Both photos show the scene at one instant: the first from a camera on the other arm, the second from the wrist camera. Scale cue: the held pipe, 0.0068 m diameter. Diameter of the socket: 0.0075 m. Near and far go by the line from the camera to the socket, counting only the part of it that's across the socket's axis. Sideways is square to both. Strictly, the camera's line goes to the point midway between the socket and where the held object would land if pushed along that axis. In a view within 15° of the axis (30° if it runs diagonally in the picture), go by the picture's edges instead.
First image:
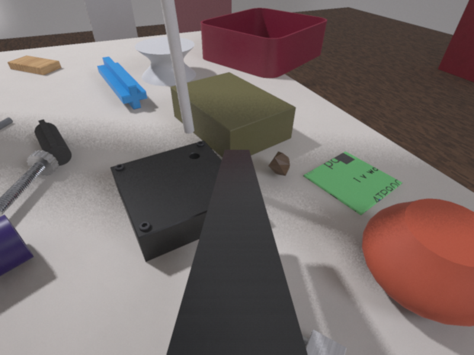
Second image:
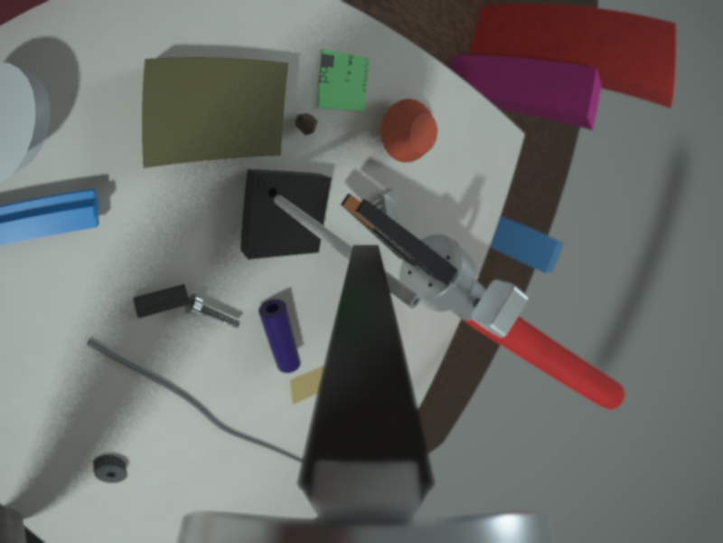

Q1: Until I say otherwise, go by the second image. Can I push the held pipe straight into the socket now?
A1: No. Tilt the held pipe's tail end 3° up in the image, pivoting on its tip. Move the held pipe 2.3 mm up in the image and 2.7 mm farther from the camera. Then guide it straight in.
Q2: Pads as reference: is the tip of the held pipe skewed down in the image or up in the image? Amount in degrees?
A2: 3° up
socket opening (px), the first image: [194, 155]
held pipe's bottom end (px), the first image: [189, 130]
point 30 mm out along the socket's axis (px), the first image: [191, 118]
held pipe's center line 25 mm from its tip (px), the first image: [183, 97]
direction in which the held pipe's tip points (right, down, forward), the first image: [0.03, 0.74, 0.67]
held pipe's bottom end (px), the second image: [278, 199]
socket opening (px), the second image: [272, 192]
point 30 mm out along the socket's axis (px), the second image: [289, 202]
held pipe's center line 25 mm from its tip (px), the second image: [293, 211]
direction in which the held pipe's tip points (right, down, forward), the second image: [-0.62, -0.46, 0.64]
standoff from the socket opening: 19.0 mm
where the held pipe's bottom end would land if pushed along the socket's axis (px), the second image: [268, 193]
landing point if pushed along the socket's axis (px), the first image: [191, 153]
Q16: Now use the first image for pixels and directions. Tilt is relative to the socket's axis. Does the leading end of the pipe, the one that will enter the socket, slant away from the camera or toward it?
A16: away
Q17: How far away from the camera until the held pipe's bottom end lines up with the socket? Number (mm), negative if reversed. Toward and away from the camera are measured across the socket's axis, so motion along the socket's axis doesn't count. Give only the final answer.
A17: -3.0
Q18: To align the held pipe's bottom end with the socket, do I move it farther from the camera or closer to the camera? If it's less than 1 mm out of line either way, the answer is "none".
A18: closer
